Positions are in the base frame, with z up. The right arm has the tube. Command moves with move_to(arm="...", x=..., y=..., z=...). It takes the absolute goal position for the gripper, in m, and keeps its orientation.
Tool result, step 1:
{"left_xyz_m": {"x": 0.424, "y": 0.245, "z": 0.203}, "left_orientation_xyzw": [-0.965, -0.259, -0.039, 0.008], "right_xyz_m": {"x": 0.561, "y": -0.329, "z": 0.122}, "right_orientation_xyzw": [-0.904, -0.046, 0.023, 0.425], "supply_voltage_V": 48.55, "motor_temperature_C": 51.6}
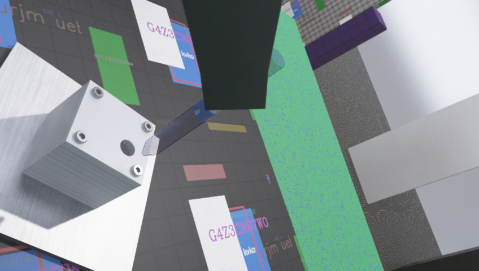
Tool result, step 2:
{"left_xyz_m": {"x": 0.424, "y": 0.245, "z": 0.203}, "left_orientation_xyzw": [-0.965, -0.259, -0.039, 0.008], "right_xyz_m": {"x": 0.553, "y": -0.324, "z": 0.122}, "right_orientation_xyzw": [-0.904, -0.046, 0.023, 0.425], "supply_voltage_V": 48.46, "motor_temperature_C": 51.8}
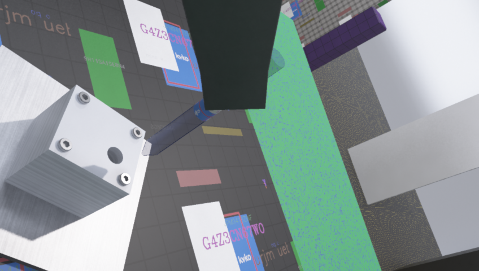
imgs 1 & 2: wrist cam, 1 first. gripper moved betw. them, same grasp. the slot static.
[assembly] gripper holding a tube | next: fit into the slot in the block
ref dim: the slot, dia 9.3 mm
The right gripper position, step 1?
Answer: {"x": 0.561, "y": -0.329, "z": 0.122}

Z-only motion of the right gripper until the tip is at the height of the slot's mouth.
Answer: move_to(arm="right", x=0.553, y=-0.324, z=0.107)

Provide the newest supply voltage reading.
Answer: 48.46 V
